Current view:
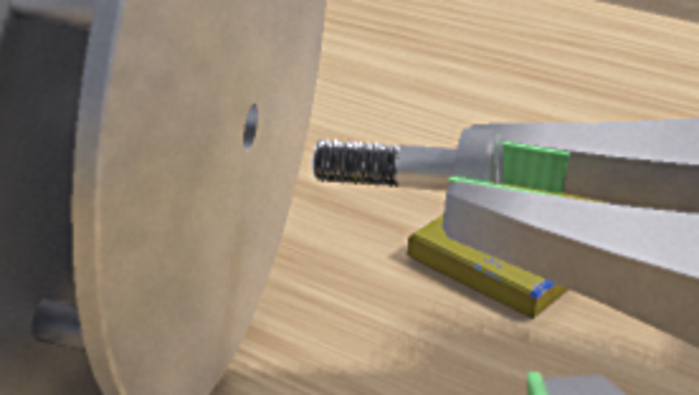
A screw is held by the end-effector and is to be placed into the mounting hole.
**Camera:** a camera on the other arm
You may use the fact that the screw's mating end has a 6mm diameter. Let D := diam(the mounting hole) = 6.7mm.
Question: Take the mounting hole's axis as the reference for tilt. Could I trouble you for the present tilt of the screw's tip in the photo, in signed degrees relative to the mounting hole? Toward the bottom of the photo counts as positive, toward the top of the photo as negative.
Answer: +6°
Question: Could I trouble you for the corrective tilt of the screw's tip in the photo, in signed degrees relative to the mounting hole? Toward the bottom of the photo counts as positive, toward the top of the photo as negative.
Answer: -6°
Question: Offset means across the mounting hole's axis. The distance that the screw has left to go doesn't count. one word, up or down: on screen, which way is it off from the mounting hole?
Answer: down
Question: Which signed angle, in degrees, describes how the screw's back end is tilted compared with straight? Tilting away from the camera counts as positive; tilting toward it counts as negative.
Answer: -8°
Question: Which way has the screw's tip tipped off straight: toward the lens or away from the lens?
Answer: Away from the lens, by 8°.
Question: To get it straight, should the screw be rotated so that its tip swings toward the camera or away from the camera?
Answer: Toward the camera
